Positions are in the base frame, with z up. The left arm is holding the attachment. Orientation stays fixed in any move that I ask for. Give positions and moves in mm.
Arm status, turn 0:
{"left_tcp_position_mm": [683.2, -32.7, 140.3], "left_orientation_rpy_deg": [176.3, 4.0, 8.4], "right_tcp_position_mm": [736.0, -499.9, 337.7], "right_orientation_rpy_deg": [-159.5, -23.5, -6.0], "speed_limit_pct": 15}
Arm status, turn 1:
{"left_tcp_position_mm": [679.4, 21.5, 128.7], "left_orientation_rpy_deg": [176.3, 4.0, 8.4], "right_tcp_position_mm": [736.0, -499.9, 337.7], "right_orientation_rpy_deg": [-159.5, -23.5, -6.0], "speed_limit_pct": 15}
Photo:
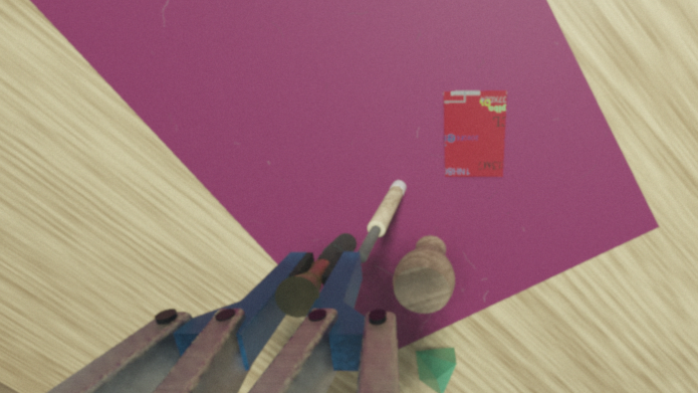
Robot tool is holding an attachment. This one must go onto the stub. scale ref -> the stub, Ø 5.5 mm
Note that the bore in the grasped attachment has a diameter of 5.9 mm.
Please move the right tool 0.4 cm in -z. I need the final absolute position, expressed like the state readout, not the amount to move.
[736.0, -499.9, 333.7]
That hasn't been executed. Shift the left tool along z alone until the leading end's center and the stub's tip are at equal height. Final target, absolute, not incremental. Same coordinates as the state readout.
[679.4, 21.5, 127.3]
